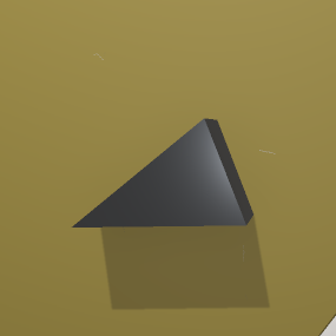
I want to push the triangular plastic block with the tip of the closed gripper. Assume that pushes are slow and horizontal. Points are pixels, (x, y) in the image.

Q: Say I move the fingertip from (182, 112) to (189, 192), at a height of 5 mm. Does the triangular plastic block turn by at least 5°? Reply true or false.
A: true
